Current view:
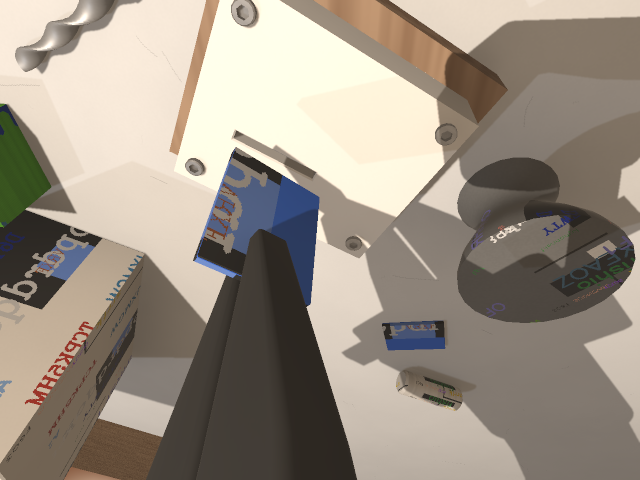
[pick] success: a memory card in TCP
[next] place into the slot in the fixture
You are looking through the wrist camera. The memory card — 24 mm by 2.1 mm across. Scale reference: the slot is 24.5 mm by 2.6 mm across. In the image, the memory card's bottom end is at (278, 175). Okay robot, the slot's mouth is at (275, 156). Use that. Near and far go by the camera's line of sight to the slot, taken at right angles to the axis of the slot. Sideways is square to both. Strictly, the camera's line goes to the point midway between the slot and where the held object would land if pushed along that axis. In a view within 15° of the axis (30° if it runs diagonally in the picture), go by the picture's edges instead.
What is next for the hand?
Tilt the memory card's rear end 6° left and 5° to the near side, pivoting on its leading end. Roll it 10° counterclockwise, as seen from its rear end. Shift the memory card 3 mm left and 4 mm to the far side. Then guide it straight in.
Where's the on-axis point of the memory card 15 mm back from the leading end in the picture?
(269, 219)
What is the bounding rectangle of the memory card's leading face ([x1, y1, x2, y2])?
[231, 146, 319, 201]
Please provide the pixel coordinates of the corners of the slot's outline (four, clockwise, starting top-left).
(235, 131), (316, 173), (312, 179), (232, 138)
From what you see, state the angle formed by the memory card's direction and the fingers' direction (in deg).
4°
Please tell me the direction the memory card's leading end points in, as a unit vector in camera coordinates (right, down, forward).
[0.05, -0.76, 0.65]
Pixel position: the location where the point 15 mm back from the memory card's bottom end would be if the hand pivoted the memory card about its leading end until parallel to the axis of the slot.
(263, 213)
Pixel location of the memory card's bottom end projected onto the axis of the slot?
(263, 184)
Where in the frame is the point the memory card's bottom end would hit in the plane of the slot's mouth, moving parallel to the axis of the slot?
(289, 147)
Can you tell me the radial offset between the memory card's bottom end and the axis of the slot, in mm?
5 mm
